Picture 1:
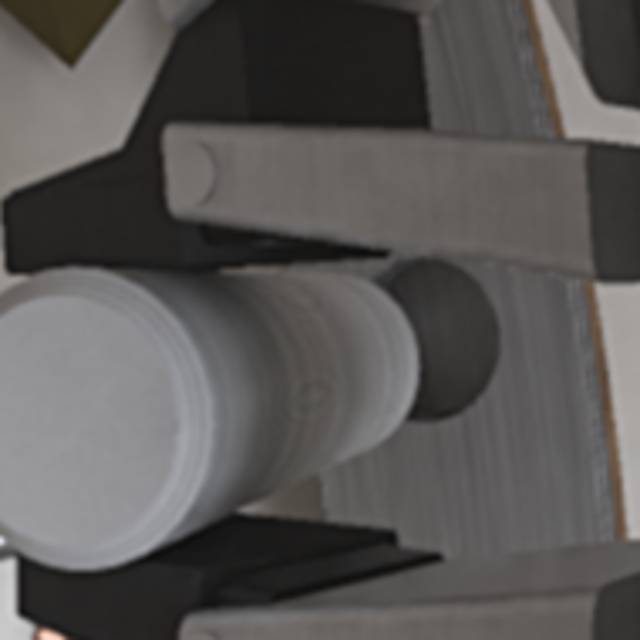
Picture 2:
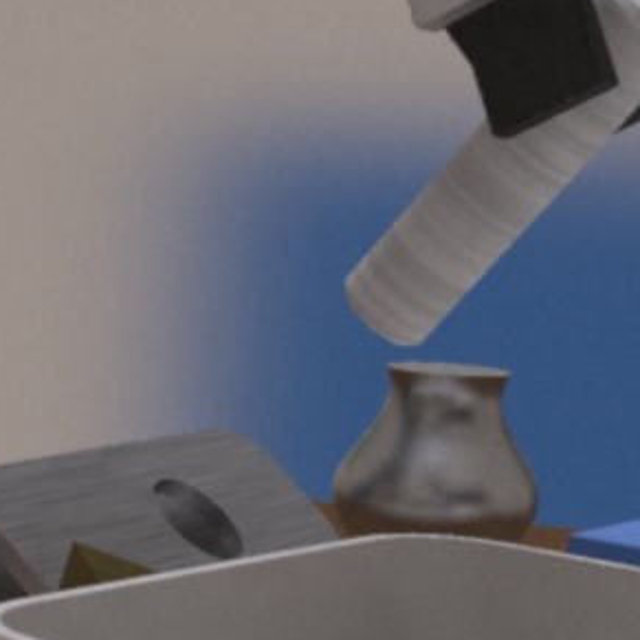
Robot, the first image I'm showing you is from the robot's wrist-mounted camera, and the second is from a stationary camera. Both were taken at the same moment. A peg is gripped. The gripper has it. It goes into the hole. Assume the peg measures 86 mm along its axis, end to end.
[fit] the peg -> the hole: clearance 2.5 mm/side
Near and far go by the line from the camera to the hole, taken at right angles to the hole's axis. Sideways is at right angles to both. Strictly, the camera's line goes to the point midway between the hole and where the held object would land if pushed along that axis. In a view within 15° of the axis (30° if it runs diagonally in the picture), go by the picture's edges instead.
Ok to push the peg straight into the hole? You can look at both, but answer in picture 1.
Yes. It's lined up and straight, so slide it straight in.
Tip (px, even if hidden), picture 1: (336, 364)
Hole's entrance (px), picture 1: (423, 340)
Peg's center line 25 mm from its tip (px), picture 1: (285, 375)
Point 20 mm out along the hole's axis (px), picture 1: (401, 344)
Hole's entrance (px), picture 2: (198, 519)
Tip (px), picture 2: (377, 317)
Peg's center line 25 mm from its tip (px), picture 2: (451, 234)
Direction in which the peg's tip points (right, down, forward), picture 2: [-0.53, 0.65, 0.55]
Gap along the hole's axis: 67.2 mm
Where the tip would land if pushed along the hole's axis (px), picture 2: (198, 517)
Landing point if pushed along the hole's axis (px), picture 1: (426, 343)
